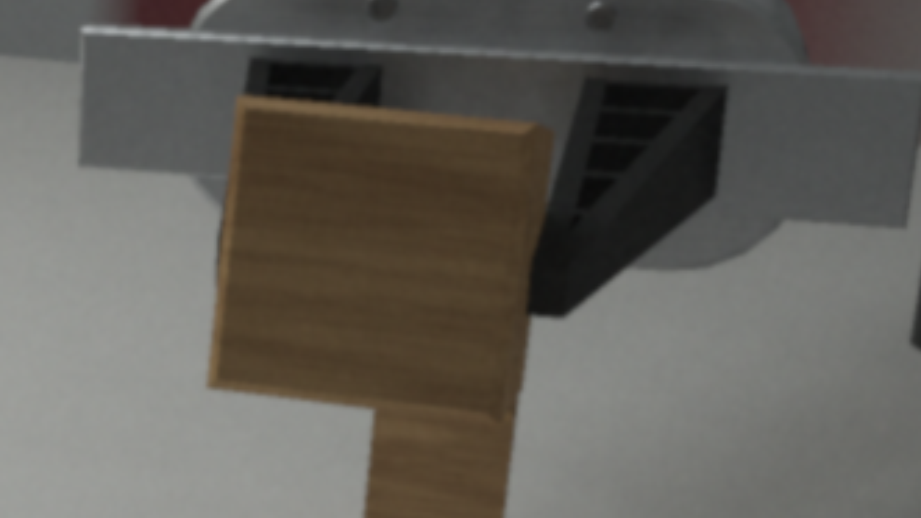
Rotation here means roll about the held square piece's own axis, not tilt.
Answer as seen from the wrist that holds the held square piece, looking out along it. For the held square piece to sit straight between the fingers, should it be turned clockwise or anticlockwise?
Clockwise
